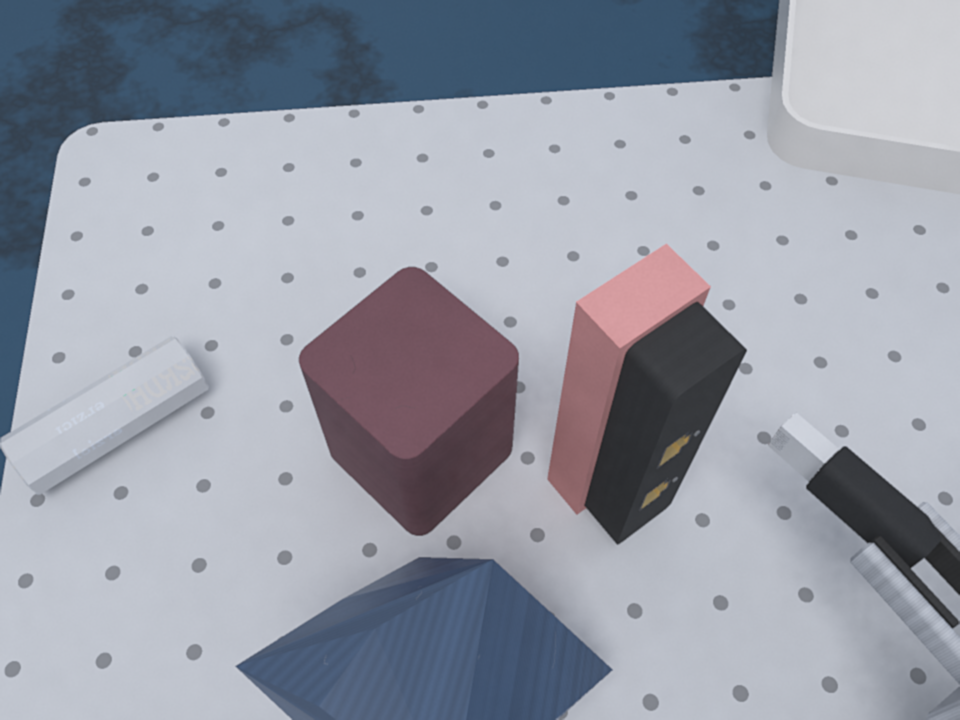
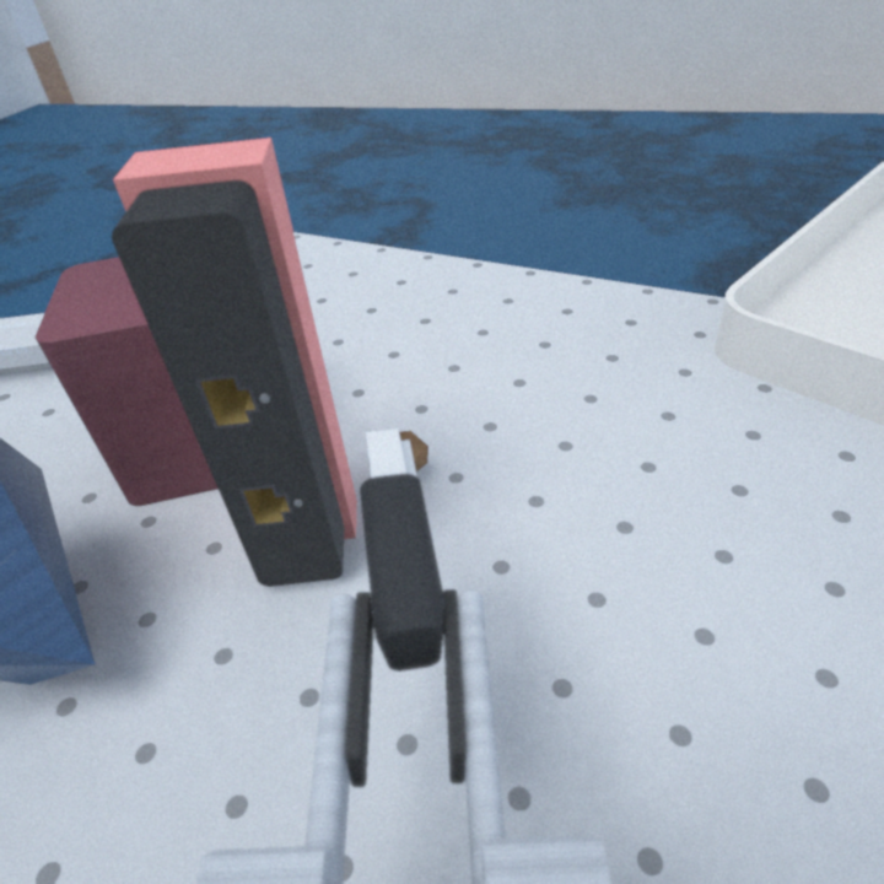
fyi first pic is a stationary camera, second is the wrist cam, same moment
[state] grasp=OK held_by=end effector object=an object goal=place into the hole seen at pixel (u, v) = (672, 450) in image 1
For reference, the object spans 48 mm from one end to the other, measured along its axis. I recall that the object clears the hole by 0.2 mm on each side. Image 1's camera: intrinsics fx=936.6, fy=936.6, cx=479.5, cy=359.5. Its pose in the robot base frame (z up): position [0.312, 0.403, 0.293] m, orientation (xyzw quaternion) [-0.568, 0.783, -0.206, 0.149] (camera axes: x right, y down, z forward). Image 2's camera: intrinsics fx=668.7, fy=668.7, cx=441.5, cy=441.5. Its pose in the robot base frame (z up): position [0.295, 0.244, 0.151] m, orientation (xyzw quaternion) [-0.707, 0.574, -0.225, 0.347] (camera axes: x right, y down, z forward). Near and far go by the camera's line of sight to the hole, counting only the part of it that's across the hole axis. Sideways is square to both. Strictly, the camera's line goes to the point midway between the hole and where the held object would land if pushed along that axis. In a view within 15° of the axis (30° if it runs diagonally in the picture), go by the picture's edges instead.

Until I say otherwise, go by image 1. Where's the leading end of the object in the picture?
(781, 428)
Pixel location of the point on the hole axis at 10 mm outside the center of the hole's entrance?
(698, 478)
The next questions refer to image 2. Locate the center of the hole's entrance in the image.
(225, 402)
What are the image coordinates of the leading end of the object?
(383, 451)
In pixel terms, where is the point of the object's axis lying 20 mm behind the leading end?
(394, 520)
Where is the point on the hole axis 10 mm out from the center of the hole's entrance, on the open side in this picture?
(217, 432)
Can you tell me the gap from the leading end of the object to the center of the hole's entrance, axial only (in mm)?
11.1 mm
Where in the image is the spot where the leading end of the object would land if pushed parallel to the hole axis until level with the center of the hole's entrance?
(383, 418)
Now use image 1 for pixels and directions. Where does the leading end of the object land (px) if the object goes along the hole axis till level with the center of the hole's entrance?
(753, 400)
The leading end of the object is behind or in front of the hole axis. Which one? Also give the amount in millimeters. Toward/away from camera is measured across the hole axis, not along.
behind, 22.9 mm
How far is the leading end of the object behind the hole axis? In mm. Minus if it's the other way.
22.9
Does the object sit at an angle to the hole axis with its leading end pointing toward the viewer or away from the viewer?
toward
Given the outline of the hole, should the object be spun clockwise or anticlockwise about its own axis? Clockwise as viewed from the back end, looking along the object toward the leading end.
anticlockwise
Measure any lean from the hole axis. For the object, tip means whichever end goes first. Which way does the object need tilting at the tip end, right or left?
Right
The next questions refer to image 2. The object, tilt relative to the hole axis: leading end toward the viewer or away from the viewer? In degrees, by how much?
away, 1°
